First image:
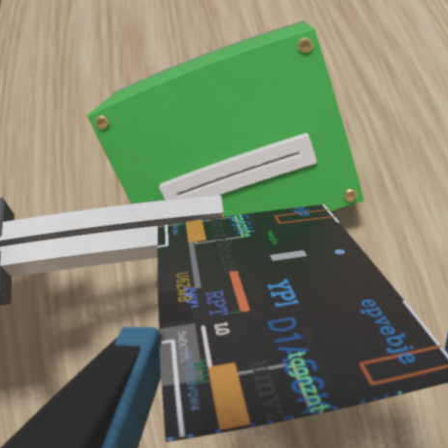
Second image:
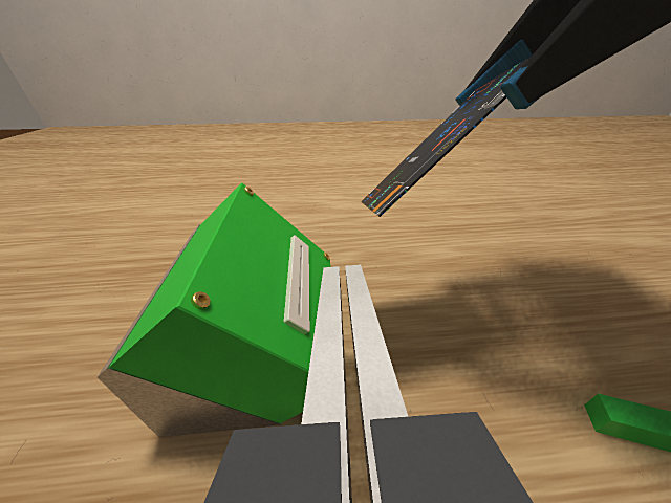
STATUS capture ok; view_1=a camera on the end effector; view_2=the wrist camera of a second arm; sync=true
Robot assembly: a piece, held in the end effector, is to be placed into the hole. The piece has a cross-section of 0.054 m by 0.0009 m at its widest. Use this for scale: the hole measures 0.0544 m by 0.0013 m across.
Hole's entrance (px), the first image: (236, 173)
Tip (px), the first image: (242, 215)
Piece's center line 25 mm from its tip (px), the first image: (256, 249)
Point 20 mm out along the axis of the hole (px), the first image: (234, 193)
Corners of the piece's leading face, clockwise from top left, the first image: (161, 225), (319, 204), (319, 207), (161, 227)
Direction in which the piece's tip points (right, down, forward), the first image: [-0.25, -0.52, 0.81]
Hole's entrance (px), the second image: (301, 275)
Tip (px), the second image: (368, 207)
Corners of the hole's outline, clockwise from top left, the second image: (301, 246), (302, 247), (300, 313), (298, 312)
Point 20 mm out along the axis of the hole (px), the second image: (328, 253)
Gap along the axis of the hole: 49.4 mm
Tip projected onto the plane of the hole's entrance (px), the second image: (295, 264)
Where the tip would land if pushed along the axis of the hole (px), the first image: (245, 161)
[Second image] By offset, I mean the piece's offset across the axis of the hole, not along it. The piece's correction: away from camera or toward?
Toward the camera.
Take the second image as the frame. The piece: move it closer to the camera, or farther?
Closer
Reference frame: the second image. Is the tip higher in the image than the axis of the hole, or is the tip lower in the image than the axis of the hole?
Higher
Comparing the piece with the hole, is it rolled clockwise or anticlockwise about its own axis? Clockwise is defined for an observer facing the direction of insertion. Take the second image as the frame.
Clockwise
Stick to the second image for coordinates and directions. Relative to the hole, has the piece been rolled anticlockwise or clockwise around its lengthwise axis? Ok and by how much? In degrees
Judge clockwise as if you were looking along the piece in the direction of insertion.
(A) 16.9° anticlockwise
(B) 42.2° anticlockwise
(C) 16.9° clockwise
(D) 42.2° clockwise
C
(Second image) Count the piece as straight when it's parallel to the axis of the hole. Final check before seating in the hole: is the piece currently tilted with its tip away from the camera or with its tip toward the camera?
It is tilted with its tip 9.7° toward the camera.
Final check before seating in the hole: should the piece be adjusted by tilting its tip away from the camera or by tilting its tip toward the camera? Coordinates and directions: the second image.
It should be adjusted by tilting its tip 9.7° away from the camera.
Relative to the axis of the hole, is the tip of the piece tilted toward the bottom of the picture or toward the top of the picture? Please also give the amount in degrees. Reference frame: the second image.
5.9° down
